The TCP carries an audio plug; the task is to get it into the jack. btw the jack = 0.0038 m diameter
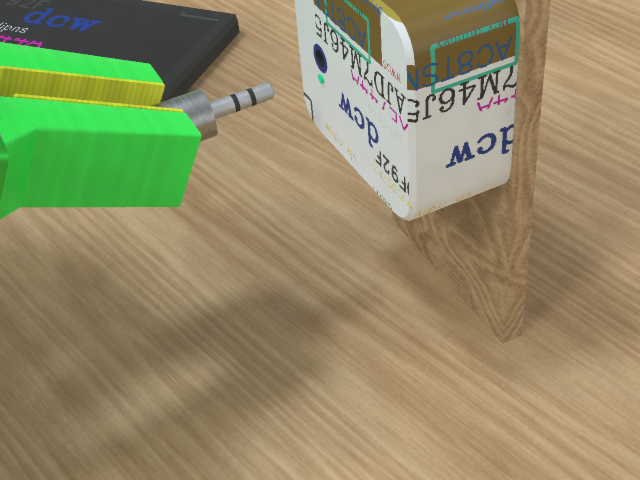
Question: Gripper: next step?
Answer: Shift the audio plug 3 mm up in the image and 2 mm toward the camera. Then slide it straight in.
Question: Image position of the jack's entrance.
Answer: (320, 58)
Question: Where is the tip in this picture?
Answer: (272, 89)
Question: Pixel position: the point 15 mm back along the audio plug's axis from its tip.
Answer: (202, 114)
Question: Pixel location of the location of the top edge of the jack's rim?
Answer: (317, 49)
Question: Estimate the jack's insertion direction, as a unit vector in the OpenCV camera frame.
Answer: [0.89, -0.34, 0.29]
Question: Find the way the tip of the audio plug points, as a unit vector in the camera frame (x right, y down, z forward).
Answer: [0.89, -0.36, 0.28]
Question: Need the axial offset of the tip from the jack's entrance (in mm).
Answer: 11 mm
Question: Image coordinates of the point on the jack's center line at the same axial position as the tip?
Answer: (270, 74)
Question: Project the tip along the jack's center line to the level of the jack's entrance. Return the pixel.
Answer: (321, 73)
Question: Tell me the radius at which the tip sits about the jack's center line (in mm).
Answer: 4 mm
